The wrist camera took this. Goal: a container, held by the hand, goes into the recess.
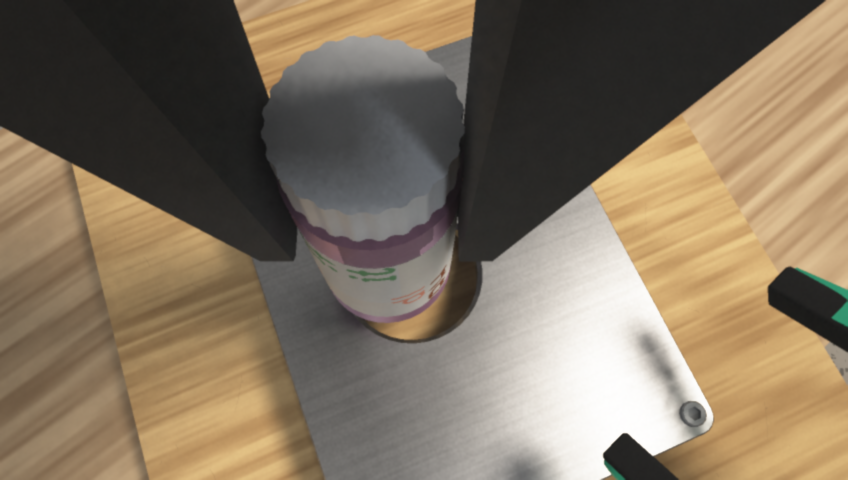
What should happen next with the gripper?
Shift the container 6 mm right and 2 mm towards the camera. Then guide it straight in.

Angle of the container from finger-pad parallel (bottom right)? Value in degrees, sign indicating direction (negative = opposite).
0

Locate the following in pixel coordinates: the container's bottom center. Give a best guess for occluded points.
[388, 263]

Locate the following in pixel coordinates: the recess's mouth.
[411, 272]

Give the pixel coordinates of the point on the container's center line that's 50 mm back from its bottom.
[374, 188]

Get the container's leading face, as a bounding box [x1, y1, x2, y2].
[333, 212, 442, 316]

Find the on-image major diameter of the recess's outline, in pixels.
132 px

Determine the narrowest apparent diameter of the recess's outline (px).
126 px

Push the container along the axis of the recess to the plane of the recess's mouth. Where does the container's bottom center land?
[388, 267]

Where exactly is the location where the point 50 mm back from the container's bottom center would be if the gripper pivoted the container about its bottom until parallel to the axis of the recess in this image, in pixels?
[374, 187]
